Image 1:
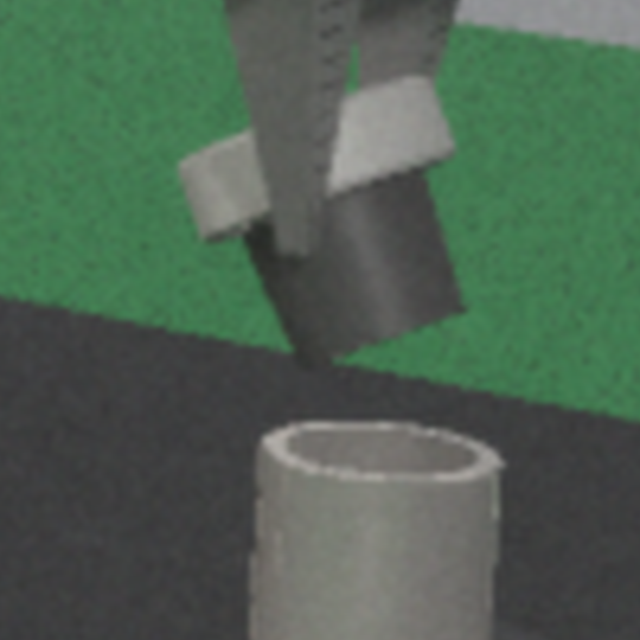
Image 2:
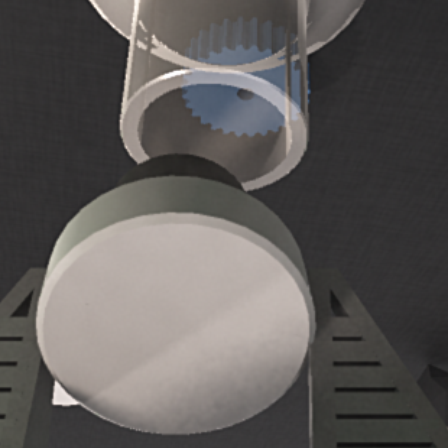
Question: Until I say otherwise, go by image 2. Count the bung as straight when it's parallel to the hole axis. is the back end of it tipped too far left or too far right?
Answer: right
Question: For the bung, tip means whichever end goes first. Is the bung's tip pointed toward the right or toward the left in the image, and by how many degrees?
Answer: Toward the left, 2°
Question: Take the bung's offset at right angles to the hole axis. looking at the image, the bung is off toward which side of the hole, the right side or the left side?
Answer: the left side
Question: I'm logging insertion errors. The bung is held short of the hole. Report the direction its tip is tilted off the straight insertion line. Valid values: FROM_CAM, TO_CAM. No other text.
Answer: FROM_CAM
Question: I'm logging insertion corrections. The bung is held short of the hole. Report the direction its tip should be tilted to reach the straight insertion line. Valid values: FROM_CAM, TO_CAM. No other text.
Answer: TO_CAM
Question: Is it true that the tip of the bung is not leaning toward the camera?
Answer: Yes
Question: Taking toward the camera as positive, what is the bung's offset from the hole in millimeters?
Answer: -1.5 mm
